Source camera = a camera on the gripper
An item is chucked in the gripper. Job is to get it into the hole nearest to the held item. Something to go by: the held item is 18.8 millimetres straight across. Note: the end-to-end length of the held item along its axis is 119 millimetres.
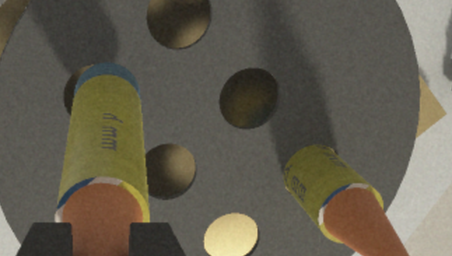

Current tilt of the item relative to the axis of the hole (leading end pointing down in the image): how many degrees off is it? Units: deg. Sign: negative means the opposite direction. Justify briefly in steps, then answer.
Leading end at [107, 93]
50 mm back along its center line: [104, 167]
If it were straight, that would be at [123, 149]
The difference has a component of 18.3 px down in the image
At about 4.22 px/mm, that's 18.3 / 4.22 = 4.3 mm
Its rear end leans asin(4.3 / 50) = 5° that way, so its leading end points up in the image
=> -5
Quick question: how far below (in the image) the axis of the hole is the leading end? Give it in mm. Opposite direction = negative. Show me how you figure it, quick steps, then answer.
Leading end at [107, 93], hole at [94, 97]
Gap along the axis ≈ 12.0 mm
Pushed straight in, it lands at [104, 84]
Its miss has a component of 13.0 px up in the image
Scale that way ≈ 3.29 px/mm
Offset = 13.0 / 3.29 = 4.0 mm
=> -4.0
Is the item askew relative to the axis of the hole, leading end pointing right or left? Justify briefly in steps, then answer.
Leading end at [107, 93]
50 mm back along its center line: [104, 167]
If it were straight, that would be at [123, 149]
The difference has a component of 18.3 px left
At about 4.4 px/mm, that's 18.3 / 4.4 = 4.2 mm
Its rear end leans asin(4.2 / 50) = 5° that way, so its leading end points right
=> right
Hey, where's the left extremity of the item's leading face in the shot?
[78, 93]
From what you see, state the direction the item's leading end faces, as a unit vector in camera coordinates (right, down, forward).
[0.02, -0.54, 0.84]
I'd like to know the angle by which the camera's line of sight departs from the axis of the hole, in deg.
15
